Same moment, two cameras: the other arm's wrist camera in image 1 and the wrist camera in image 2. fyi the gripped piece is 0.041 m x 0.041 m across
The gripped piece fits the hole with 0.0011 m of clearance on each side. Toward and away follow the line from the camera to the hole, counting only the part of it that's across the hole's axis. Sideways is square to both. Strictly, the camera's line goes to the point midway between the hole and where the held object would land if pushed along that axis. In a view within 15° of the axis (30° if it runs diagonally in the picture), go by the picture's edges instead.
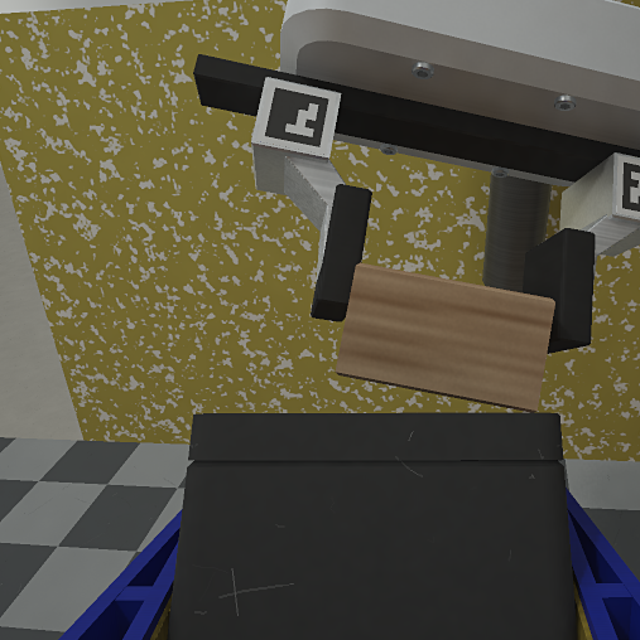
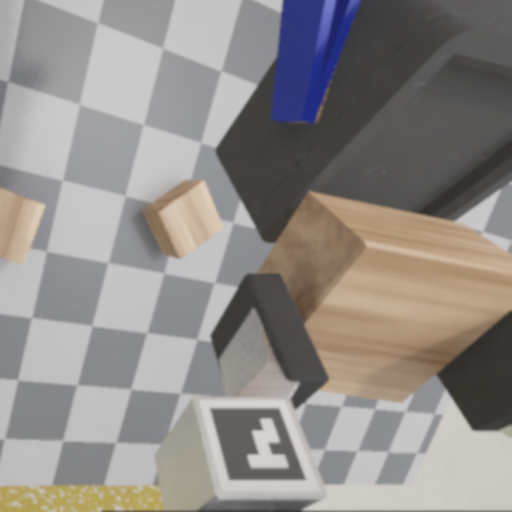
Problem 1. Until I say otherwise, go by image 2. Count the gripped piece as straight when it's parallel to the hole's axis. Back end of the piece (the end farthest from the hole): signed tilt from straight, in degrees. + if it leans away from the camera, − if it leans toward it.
-17°
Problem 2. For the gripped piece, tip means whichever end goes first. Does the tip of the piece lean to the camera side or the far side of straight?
It leans to the far side, by 17°.
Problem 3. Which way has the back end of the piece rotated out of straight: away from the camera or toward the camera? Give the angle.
Toward the camera, 17°
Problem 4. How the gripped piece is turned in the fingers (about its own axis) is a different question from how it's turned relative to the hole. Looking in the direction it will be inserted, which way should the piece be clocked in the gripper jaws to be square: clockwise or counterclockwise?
Counterclockwise
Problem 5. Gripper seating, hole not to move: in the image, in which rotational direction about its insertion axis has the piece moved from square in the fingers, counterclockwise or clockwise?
Clockwise
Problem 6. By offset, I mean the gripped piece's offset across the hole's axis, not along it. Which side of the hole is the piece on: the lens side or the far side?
the far side
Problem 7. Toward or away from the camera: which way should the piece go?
Toward the camera
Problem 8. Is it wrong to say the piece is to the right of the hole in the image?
Yes
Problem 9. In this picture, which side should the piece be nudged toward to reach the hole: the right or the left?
It should be nudged toward the right.
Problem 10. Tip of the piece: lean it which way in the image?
Right
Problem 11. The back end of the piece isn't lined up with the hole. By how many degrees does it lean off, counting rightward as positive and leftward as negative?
+9°
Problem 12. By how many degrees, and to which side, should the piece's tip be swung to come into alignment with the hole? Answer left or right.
9 degrees, right
